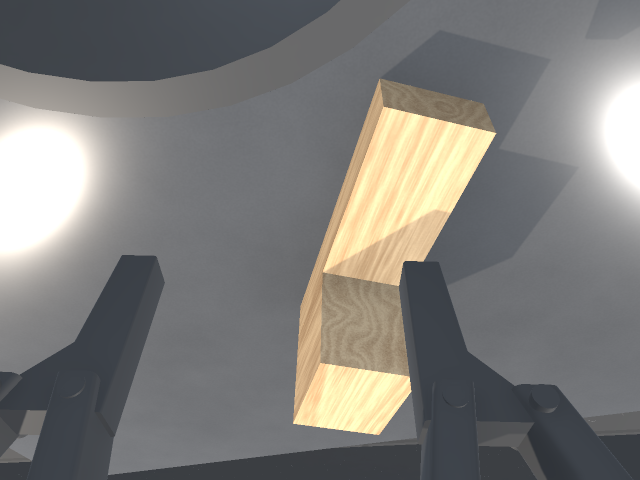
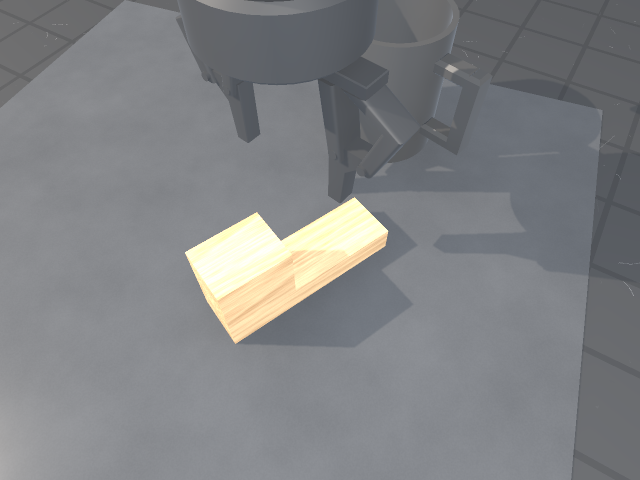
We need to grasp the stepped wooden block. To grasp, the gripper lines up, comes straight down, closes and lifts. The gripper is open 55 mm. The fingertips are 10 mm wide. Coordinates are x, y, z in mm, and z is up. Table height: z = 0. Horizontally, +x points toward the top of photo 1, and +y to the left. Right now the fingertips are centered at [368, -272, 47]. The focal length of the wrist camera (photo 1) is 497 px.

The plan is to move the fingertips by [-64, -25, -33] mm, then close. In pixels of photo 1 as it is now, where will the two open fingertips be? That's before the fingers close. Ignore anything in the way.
[289, 322] and [440, 326]

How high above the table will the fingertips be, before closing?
14 mm

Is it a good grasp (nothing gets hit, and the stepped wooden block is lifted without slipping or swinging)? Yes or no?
Yes

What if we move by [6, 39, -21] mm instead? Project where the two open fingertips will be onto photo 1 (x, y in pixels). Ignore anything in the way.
[25, 188] and [242, 193]

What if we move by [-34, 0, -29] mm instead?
[207, 275] and [380, 279]

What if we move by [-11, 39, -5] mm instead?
[21, 284] and [238, 288]
